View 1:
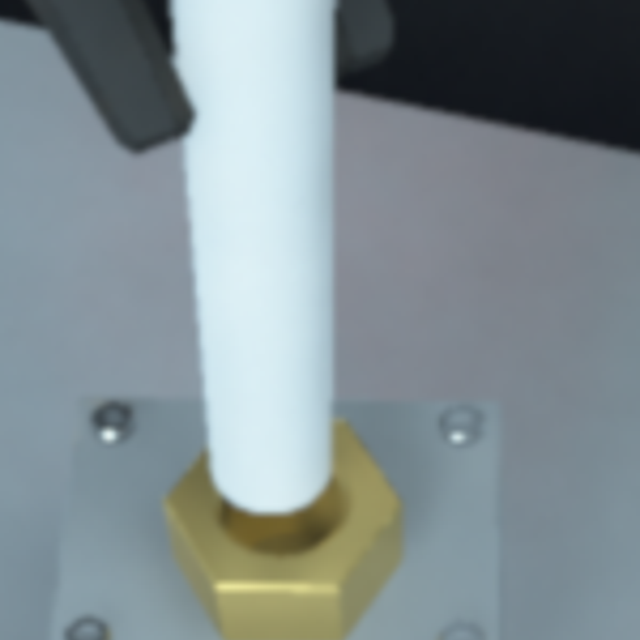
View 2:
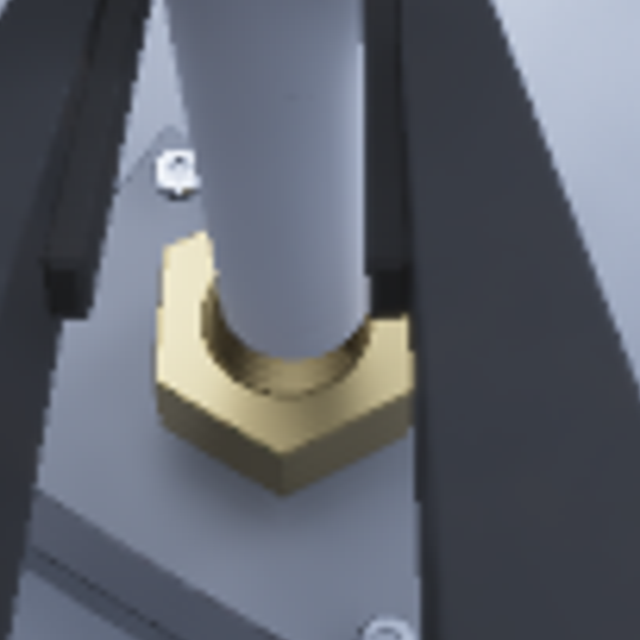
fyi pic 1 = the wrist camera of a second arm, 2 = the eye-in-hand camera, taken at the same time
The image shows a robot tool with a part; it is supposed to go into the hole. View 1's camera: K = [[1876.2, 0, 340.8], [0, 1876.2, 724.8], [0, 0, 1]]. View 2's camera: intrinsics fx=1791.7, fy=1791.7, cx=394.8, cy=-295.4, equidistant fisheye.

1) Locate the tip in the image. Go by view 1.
(271, 464)

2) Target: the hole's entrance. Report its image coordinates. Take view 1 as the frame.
(282, 499)

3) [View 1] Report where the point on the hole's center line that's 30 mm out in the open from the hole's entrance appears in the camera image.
(267, 344)

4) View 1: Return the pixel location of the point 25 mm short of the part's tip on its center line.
(266, 325)

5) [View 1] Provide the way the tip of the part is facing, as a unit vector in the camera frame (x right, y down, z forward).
[-0.01, 0.50, 0.87]

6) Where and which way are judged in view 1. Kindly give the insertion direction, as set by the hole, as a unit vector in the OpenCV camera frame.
[0.03, 0.48, 0.88]

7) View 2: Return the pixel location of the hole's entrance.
(286, 318)

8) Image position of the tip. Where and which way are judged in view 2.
(294, 291)

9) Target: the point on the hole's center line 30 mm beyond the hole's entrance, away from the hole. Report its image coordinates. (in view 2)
(284, 184)

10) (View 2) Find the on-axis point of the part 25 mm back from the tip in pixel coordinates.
(281, 174)

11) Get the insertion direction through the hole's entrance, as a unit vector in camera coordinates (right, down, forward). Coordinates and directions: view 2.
[-0.05, 0.69, 0.73]

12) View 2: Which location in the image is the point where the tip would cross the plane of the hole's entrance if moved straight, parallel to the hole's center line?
(294, 322)

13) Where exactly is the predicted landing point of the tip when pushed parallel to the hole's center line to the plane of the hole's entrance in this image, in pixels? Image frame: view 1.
(275, 500)

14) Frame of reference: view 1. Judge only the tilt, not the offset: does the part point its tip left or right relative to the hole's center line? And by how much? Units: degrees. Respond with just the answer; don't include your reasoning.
2.2 deg left

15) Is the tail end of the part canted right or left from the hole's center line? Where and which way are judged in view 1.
Right
